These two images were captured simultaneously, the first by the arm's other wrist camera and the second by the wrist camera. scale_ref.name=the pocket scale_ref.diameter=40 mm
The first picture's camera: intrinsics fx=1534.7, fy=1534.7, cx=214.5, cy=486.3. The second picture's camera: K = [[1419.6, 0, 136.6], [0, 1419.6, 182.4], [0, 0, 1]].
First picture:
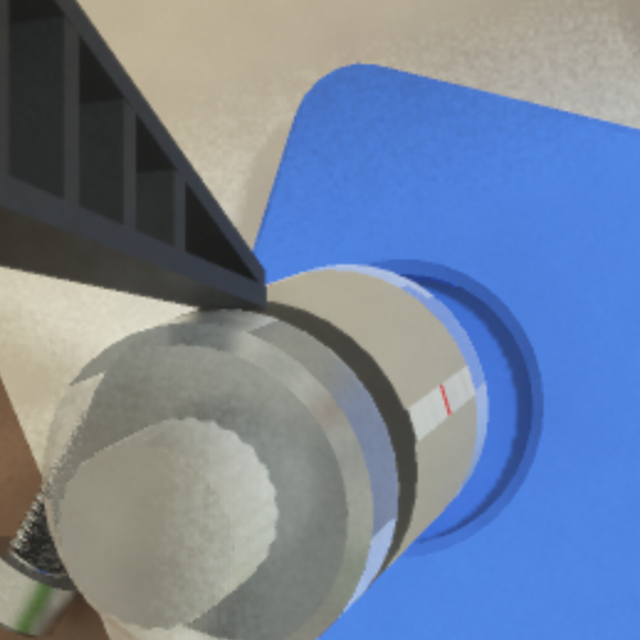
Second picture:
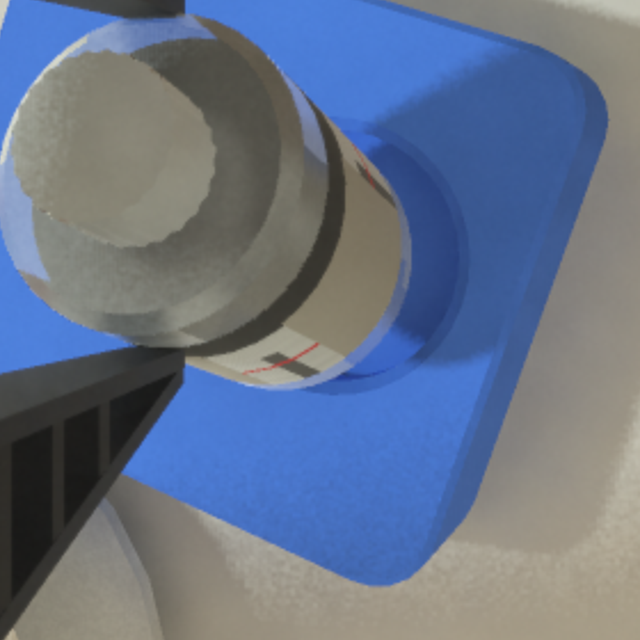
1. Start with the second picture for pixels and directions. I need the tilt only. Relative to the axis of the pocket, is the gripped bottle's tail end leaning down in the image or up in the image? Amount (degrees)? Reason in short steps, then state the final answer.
Leading end at (286, 262)
50 mm back along its center line: (154, 176)
If it were straight, that would be at (152, 284)
The difference has a component of 106.2 px up in the image
At about 8.81 px/mm, that's 106.2 / 8.81 = 12.1 mm
Its tail end leans asin(12.1 / 50) = 14° that way, so its leading end points down in the image
=> up, 14 deg
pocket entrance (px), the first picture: (394, 408)
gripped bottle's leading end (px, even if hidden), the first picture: (354, 401)
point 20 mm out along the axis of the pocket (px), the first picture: (351, 401)
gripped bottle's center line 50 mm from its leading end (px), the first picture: (212, 493)
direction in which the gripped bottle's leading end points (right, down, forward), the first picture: [0.38, -0.24, 0.89]
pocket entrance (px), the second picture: (329, 255)
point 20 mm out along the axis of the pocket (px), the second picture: (291, 262)
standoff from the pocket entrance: 20.3 mm
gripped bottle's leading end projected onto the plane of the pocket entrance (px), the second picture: (325, 255)
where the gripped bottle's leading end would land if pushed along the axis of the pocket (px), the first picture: (398, 408)
